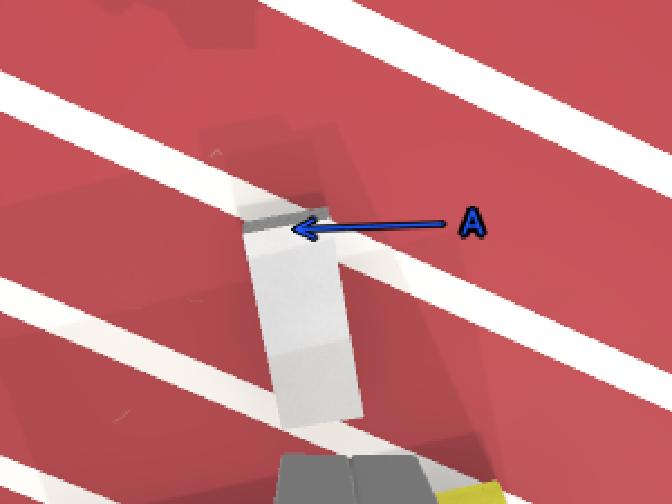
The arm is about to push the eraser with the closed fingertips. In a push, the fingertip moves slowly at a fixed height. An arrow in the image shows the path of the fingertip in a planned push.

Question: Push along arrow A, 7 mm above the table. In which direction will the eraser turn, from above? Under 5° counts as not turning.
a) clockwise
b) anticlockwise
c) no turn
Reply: b
